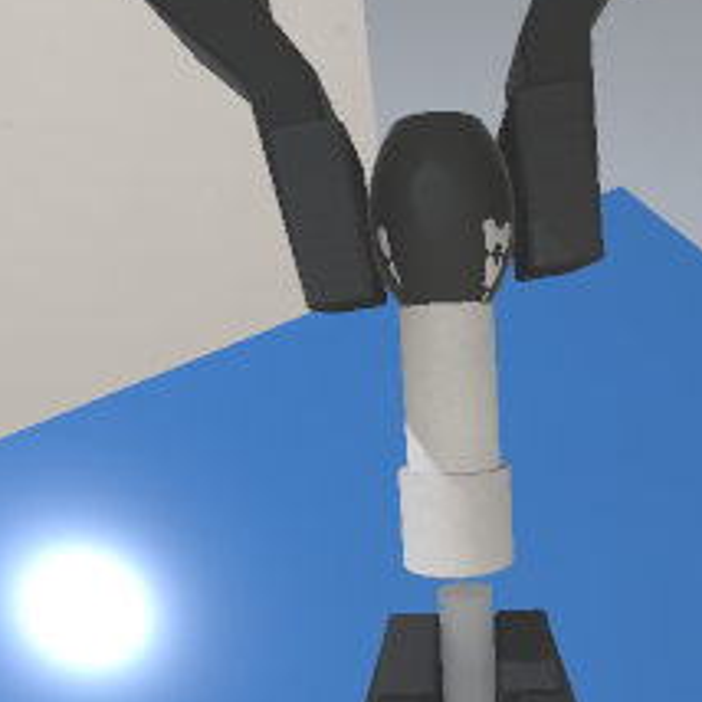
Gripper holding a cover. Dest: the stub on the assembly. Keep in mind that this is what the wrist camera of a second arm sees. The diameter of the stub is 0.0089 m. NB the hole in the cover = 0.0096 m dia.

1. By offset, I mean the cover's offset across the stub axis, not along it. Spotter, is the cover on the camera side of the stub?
Yes
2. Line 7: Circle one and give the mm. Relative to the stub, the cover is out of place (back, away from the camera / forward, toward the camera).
Forward, toward the camera, 11.8 mm
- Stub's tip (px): (464, 589)
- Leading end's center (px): (458, 563)
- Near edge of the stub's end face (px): (465, 598)
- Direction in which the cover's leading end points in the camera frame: [0.05, 0.99, 0.15]
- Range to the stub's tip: 12.4 cm
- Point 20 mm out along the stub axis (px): (458, 471)
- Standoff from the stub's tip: 7.9 mm
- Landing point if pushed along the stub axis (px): (461, 614)
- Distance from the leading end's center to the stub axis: 11.8 mm
